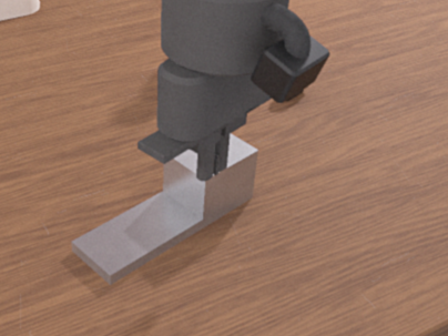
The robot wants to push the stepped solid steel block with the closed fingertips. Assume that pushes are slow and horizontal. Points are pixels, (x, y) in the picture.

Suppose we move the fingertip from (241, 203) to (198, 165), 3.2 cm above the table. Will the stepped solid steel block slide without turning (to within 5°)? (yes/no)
no
